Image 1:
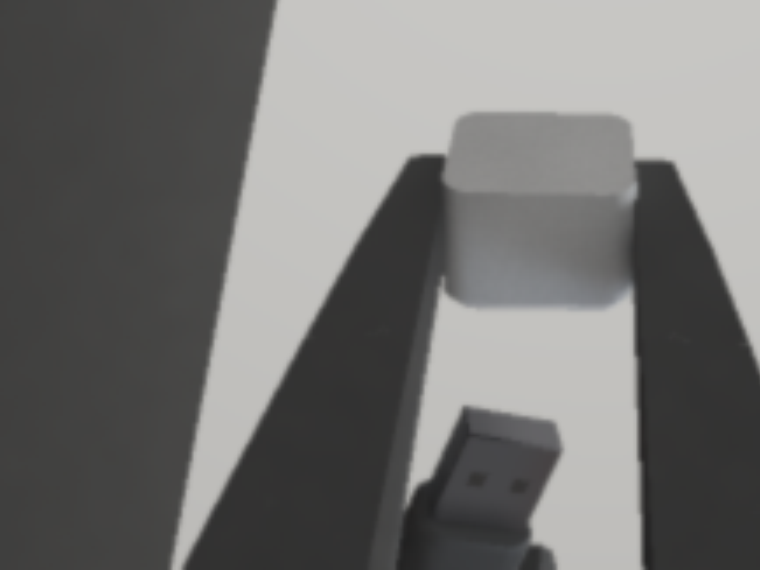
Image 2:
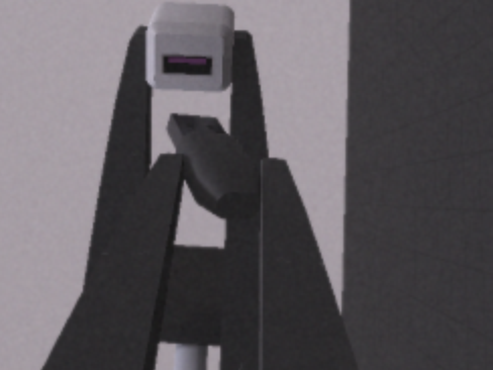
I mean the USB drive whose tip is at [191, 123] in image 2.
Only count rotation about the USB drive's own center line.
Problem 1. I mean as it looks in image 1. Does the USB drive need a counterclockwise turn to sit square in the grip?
no
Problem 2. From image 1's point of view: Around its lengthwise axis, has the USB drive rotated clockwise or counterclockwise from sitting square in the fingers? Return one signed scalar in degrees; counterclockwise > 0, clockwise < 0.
14
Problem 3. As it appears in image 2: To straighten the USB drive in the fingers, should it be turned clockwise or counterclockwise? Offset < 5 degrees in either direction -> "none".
counterclockwise
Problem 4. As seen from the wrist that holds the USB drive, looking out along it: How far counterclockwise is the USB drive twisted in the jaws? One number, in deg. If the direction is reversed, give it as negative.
-14
